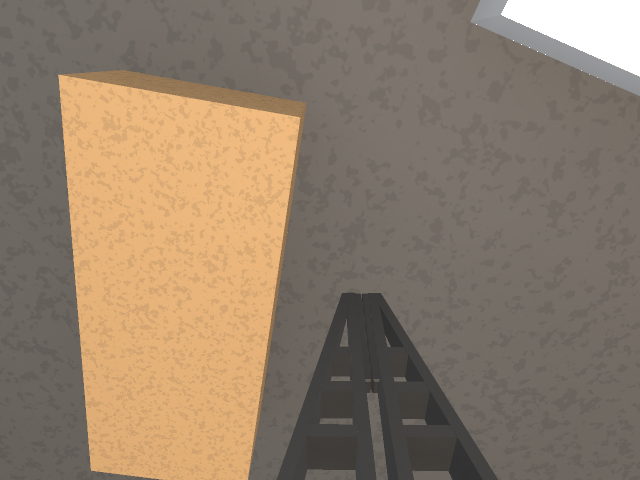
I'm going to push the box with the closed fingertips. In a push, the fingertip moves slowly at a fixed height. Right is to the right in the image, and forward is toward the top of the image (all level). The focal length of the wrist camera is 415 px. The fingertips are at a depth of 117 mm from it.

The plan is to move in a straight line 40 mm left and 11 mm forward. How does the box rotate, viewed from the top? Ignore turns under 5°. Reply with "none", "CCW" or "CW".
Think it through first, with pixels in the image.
The push goes from [361, 298] to [217, 263].
In the image, it goes mostly left.
The center of mass is at [190, 300].
The push's line passes above the center of mass.
Pushing left, above the center of mass, turns it counterclockwise.
Answer: CCW

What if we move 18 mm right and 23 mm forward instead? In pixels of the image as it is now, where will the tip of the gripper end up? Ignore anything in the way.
[432, 225]

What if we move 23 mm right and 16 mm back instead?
[437, 344]

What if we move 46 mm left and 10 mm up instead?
[186, 318]

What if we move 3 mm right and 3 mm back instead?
[372, 309]
